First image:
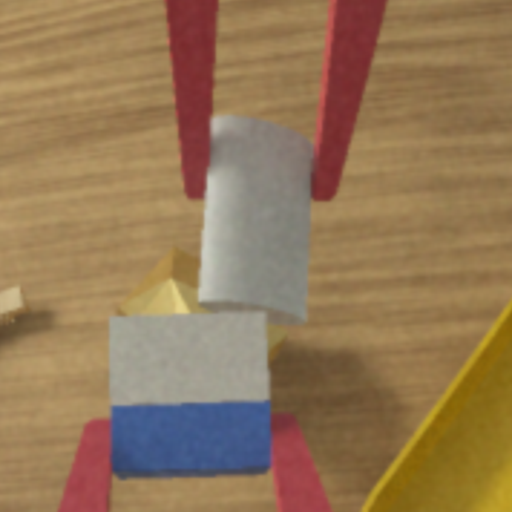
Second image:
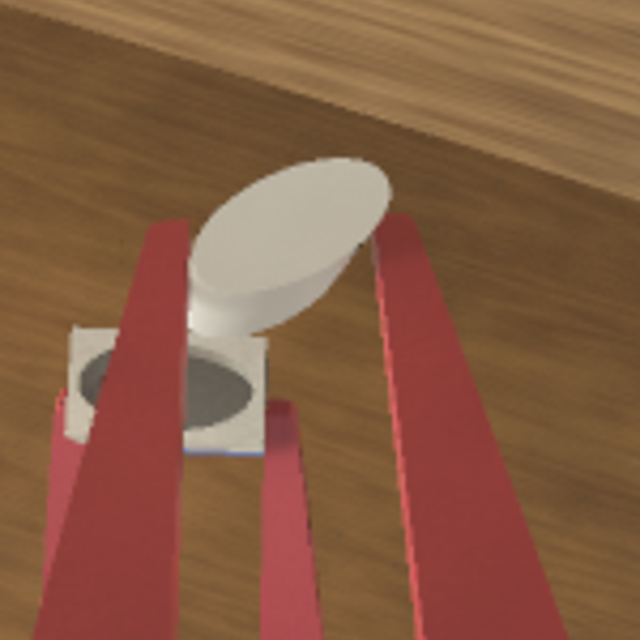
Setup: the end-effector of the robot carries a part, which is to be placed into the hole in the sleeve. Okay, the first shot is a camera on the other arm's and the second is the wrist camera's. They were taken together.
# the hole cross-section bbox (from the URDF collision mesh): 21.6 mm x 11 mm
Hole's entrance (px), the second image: (165, 386)
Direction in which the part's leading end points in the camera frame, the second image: [-0.14, 0.21, 0.97]
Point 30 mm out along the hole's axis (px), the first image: (182, 152)
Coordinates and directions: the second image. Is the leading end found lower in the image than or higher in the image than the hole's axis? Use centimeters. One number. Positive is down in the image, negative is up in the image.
-1.21
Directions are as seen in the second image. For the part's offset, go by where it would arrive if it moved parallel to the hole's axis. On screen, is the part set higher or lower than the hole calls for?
higher
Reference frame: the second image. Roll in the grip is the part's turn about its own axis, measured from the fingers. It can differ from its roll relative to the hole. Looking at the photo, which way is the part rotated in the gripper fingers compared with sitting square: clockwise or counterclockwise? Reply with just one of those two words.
counterclockwise
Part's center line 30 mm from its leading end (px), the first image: (262, 155)
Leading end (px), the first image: (253, 313)
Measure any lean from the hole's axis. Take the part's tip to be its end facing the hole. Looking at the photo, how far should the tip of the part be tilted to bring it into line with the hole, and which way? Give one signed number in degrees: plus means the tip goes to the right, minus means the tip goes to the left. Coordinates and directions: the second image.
6°
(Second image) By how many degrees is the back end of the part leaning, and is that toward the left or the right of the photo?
6°, toward the right.
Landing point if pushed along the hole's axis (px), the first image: (254, 339)
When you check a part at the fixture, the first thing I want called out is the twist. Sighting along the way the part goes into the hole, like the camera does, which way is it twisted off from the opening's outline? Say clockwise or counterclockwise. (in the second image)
counterclockwise
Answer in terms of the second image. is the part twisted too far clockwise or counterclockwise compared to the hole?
counterclockwise
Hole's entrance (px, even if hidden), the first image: (187, 324)
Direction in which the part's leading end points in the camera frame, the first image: [-0.07, 0.99, -0.14]
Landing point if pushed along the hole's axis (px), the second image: (263, 289)
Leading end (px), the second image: (262, 282)
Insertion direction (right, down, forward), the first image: [0.03, 0.99, -0.15]
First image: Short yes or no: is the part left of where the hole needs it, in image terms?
No
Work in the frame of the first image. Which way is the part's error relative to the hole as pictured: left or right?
Right
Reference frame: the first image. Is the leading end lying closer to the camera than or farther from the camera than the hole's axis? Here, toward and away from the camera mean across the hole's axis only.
Farther
